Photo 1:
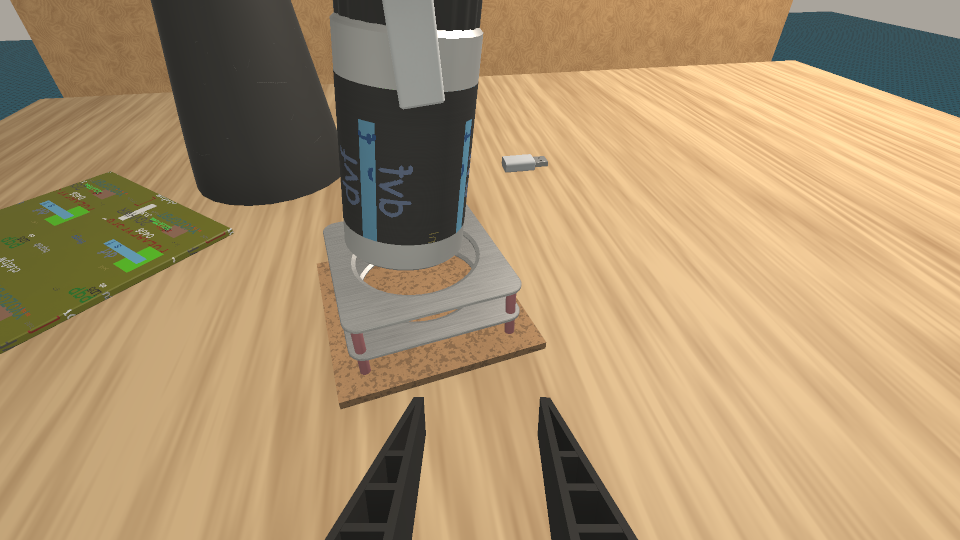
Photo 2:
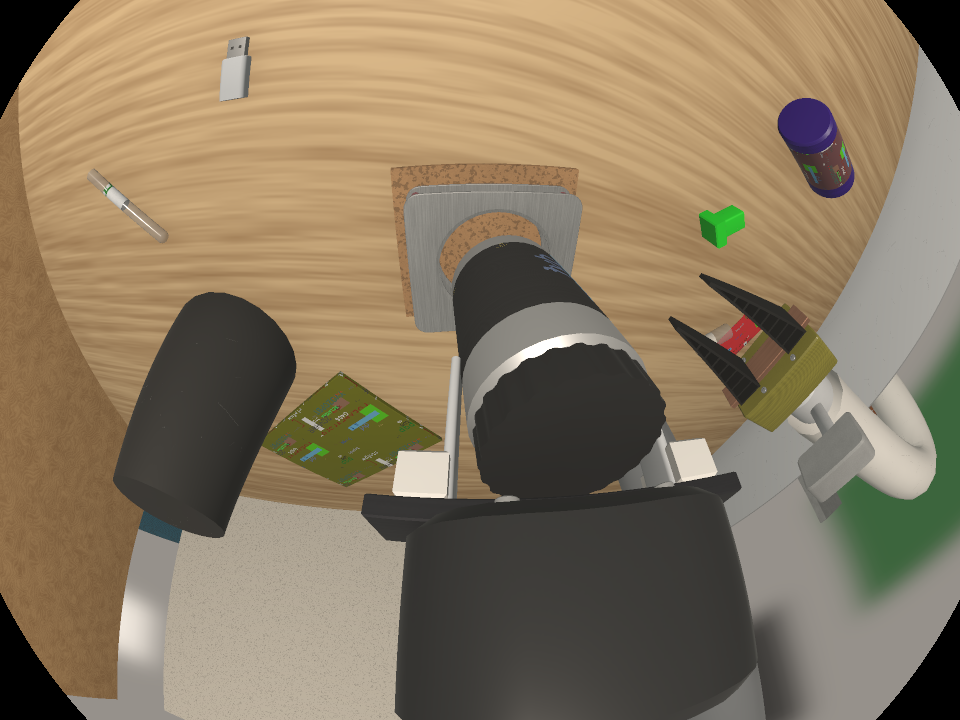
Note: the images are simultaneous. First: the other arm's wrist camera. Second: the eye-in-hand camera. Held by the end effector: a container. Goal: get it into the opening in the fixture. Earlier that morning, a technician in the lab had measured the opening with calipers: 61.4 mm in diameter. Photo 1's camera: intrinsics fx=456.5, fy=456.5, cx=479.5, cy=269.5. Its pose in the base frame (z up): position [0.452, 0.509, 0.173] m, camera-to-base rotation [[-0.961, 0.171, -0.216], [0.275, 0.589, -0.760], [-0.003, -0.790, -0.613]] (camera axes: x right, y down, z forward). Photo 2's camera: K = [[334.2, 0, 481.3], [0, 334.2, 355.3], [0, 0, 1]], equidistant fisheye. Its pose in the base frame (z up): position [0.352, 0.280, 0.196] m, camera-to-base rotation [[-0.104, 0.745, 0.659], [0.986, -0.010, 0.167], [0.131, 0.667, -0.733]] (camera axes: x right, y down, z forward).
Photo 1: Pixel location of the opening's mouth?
[416, 254]
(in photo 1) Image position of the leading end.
[404, 239]
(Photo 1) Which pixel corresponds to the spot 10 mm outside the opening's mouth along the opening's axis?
[414, 238]
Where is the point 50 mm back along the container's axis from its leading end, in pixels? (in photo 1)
[406, 139]
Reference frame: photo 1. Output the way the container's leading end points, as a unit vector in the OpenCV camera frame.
[-0.11, 0.82, 0.56]
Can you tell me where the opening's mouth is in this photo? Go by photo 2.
[496, 266]
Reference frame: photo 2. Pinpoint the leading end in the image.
[505, 286]
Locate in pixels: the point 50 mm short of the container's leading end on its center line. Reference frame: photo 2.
[528, 336]
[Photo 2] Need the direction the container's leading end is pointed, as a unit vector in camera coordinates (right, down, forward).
[-0.12, -0.57, 0.81]
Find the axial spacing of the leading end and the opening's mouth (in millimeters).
12.3 mm
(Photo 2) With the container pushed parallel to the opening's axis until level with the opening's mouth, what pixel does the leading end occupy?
[501, 275]
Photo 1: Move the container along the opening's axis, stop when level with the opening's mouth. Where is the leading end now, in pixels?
[407, 260]
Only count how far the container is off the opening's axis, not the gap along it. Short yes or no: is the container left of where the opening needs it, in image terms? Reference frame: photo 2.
No
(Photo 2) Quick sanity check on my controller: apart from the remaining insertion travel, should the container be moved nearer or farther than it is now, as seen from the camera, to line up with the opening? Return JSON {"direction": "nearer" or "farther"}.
{"direction": "nearer"}
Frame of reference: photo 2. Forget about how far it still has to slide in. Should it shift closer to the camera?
Yes
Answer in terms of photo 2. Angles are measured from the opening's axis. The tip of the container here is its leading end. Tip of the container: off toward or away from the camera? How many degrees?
Away, 7°
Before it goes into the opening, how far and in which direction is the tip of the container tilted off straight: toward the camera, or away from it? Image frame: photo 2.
7° away from the camera
